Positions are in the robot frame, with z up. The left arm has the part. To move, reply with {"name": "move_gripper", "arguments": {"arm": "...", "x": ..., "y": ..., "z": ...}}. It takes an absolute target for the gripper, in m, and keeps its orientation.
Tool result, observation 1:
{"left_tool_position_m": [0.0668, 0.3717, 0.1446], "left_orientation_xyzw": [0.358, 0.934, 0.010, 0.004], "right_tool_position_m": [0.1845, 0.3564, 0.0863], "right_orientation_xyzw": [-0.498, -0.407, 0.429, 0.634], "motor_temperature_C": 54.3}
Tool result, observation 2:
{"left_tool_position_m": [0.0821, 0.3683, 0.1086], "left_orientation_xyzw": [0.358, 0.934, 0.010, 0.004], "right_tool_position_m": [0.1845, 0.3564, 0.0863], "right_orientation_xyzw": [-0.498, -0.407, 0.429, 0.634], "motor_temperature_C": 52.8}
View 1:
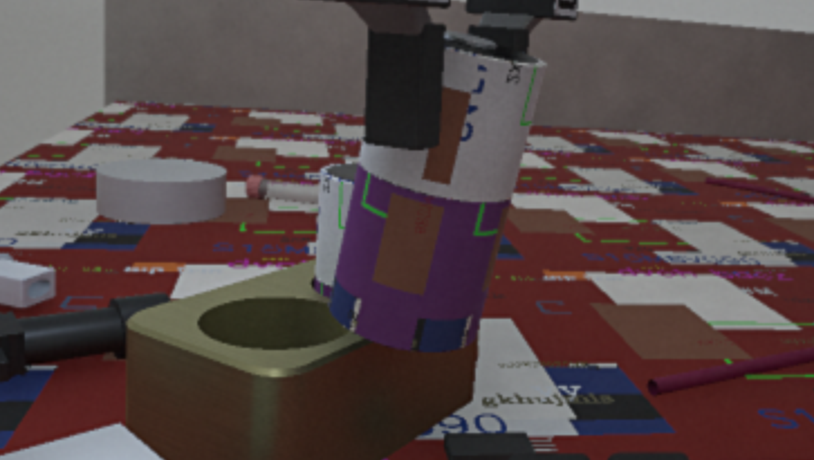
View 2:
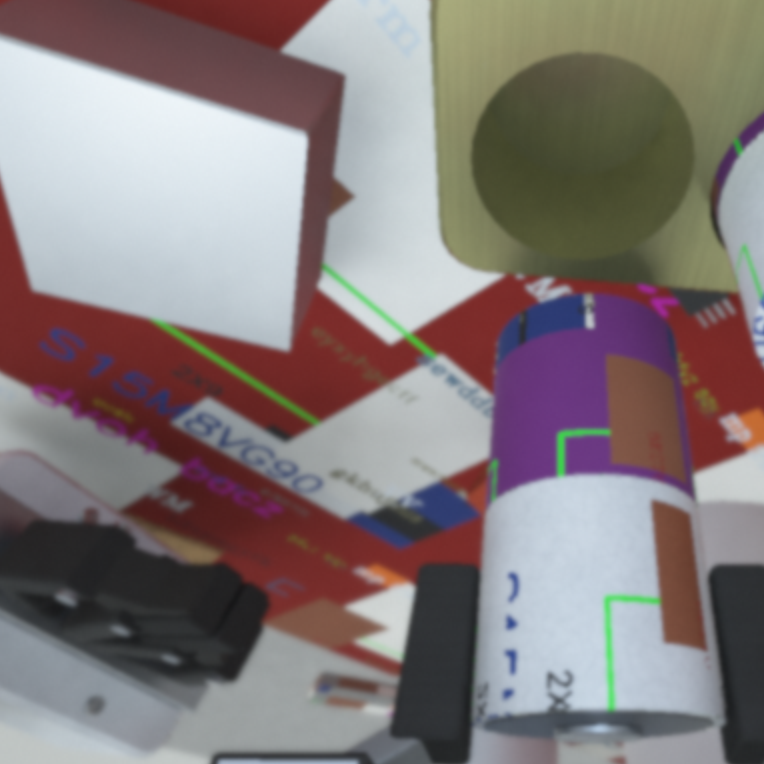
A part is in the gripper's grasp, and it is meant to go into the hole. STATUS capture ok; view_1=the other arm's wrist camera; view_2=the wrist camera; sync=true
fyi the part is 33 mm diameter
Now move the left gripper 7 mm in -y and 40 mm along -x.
{"name": "move_gripper", "arguments": {"arm": "left", "x": 0.0421, "y": 0.3613, "z": 0.1086}}
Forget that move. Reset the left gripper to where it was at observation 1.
{"name": "move_gripper", "arguments": {"arm": "left", "x": 0.0668, "y": 0.3717, "z": 0.1446}}
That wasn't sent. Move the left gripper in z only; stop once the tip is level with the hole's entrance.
{"name": "move_gripper", "arguments": {"arm": "left", "x": 0.0821, "y": 0.3683, "z": 0.1008}}
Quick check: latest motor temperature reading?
52.8 C
